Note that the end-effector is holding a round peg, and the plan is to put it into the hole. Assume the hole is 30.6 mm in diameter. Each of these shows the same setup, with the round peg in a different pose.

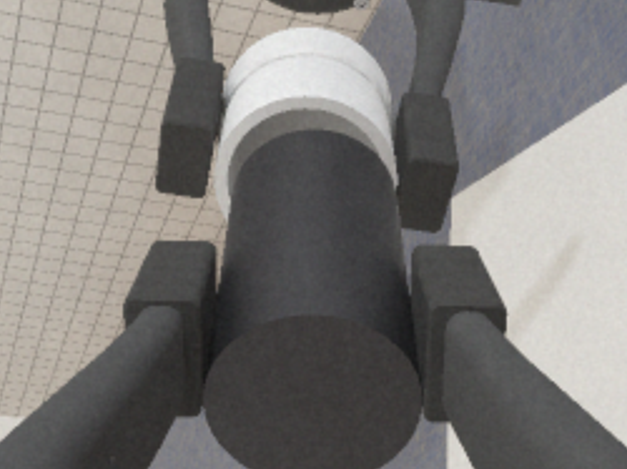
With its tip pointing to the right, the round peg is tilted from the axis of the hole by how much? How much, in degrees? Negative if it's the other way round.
0
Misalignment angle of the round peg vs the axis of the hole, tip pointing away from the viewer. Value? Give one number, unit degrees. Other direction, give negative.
-3
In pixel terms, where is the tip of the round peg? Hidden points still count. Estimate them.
[313, 204]
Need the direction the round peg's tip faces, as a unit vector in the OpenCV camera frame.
[0.03, -0.51, 0.86]
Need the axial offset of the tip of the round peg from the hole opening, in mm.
13.3 mm

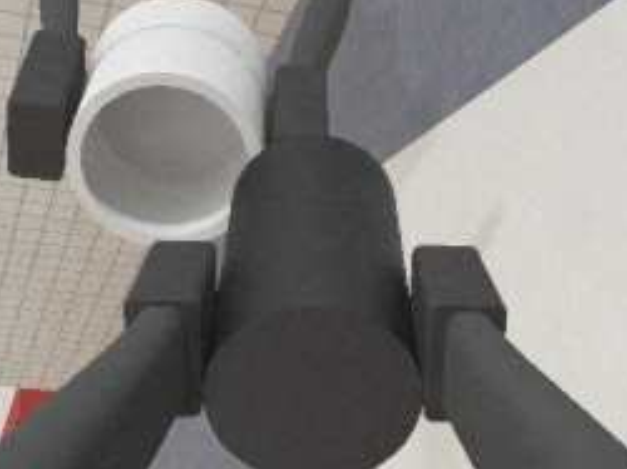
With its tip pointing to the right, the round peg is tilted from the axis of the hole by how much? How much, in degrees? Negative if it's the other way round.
2
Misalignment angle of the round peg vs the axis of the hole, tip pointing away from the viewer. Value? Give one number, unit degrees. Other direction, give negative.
1
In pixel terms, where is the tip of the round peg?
[313, 210]
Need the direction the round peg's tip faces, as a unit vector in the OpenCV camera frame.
[0.03, -0.48, 0.88]
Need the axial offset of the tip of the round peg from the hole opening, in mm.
3.2 mm

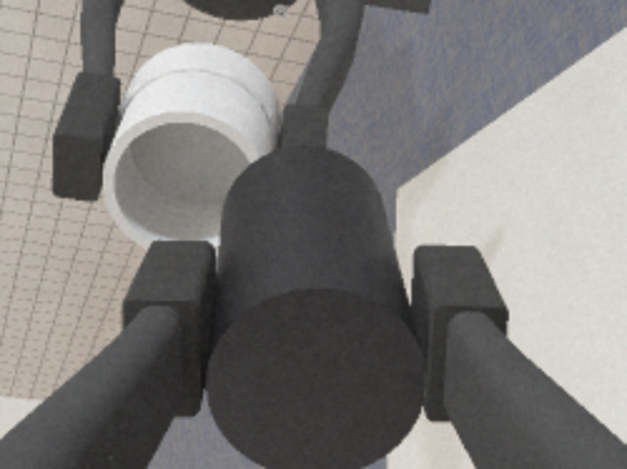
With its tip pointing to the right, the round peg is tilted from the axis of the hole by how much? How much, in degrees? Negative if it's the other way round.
-2
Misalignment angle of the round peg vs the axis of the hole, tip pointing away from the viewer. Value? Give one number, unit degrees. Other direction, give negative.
5
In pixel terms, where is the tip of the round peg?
[303, 223]
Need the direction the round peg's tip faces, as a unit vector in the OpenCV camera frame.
[-0.01, -0.40, 0.92]
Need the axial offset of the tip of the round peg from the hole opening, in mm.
30.7 mm

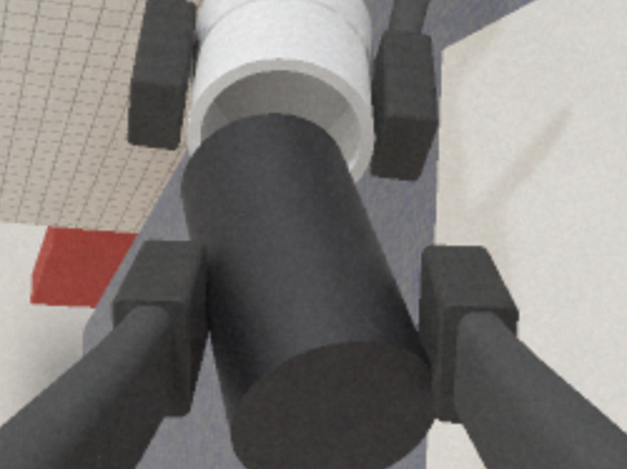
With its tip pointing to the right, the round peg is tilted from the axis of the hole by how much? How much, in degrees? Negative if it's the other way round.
-12
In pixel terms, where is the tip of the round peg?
[264, 184]
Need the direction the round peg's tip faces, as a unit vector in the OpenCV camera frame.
[-0.19, -0.62, 0.76]
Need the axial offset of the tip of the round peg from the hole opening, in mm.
13.5 mm

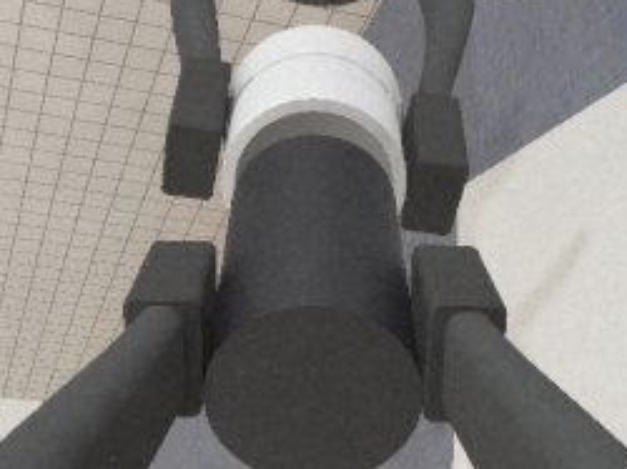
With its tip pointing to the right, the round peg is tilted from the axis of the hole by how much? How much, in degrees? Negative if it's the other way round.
0
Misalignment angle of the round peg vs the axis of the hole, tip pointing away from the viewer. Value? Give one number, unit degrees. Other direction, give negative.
0
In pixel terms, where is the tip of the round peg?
[313, 210]
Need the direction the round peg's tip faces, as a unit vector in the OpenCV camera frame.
[0.03, -0.48, 0.88]
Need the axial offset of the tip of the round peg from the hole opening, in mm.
10.5 mm

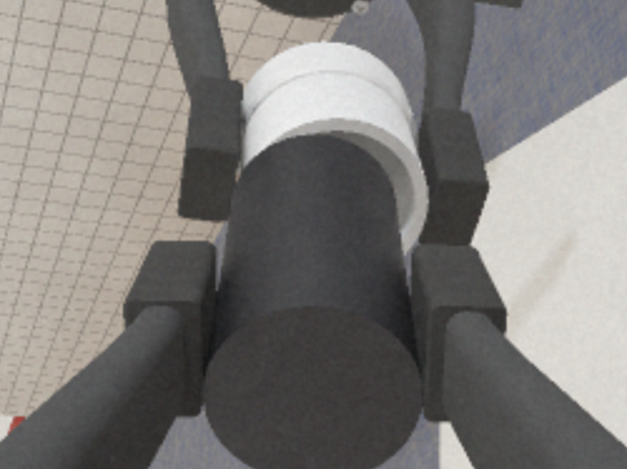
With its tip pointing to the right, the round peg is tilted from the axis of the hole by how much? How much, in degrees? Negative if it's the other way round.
3
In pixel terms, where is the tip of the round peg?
[313, 210]
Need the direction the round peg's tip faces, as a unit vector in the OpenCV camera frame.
[0.03, -0.48, 0.88]
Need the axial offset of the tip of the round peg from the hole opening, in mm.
6.3 mm

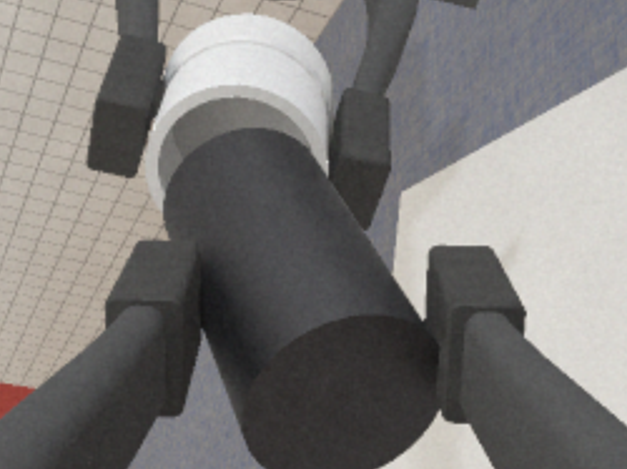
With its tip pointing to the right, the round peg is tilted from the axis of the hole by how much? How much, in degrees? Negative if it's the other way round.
-18
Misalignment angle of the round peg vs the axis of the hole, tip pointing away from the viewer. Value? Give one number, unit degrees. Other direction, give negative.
-1
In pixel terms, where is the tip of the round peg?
[244, 202]
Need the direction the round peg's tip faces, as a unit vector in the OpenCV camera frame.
[-0.28, -0.52, 0.81]
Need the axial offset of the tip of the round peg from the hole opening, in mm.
14.8 mm

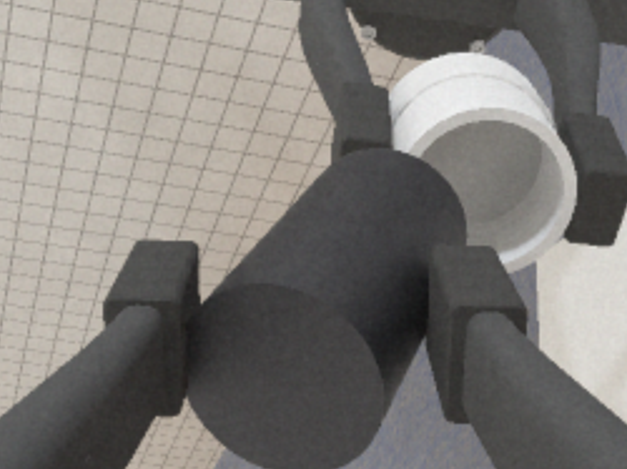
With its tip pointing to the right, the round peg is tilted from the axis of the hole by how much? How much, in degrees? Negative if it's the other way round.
18
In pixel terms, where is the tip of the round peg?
[384, 226]
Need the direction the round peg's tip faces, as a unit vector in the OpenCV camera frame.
[0.34, -0.38, 0.86]
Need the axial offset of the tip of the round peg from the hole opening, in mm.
16.3 mm
